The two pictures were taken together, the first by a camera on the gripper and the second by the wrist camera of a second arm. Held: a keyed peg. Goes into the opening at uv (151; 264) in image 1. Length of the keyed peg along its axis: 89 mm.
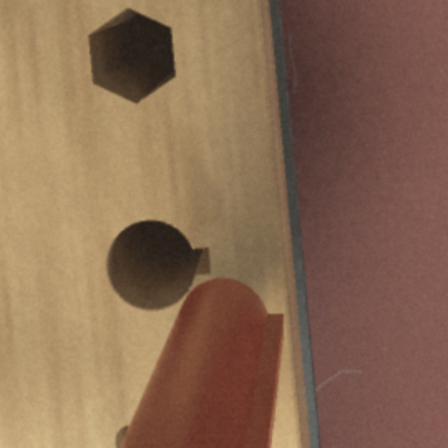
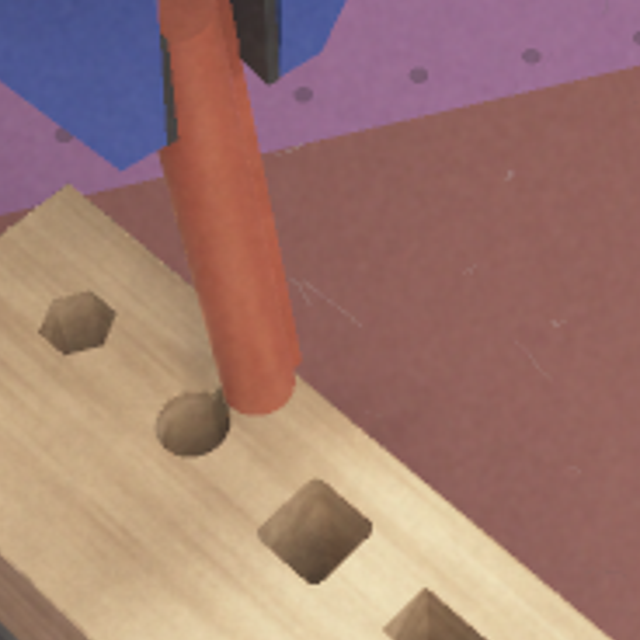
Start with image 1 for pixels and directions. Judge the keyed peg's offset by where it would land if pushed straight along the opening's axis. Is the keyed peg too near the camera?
No
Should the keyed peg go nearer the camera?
Yes
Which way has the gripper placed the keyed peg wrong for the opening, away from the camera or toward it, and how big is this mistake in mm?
Away from the camera, 1.9 mm.
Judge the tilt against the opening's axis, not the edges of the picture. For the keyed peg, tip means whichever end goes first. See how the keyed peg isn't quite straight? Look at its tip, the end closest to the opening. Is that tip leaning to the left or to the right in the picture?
Right
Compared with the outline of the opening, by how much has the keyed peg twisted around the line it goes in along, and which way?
Clockwise, 6°.
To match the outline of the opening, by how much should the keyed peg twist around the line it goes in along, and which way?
Anticlockwise, 6°.
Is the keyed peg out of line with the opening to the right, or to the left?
right
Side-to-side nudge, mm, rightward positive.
-10.8 mm
